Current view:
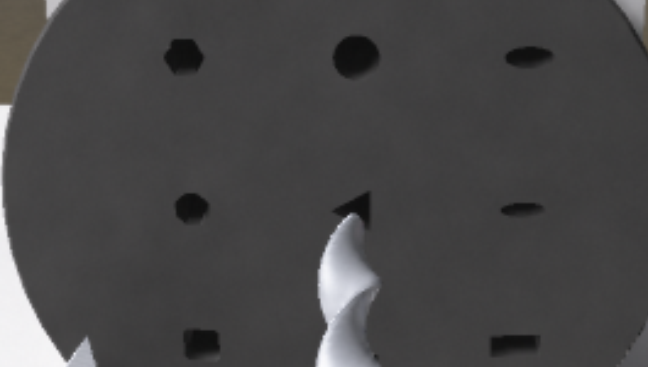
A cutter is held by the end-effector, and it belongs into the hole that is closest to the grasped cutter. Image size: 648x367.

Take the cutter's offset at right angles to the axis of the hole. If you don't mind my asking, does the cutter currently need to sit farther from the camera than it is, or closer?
closer

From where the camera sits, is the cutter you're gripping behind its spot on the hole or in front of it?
Behind

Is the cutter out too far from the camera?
Yes

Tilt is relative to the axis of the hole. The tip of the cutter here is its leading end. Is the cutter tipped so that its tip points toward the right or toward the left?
Its tip points toward the left.

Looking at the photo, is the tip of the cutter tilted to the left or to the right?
To the left.

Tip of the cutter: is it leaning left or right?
Left.

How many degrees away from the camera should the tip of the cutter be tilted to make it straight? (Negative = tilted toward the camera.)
5°

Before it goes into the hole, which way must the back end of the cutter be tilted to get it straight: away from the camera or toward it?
The back end must be tilted 5° toward the camera.
